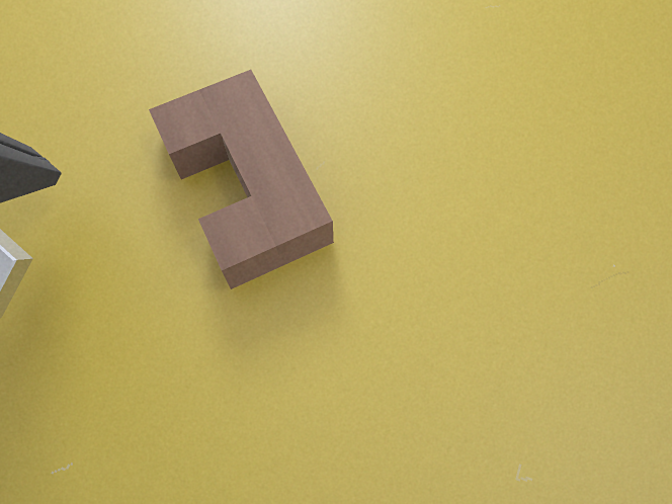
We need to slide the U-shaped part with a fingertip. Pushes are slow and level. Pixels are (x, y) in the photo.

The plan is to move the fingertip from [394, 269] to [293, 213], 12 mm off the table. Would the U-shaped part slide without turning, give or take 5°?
Yes
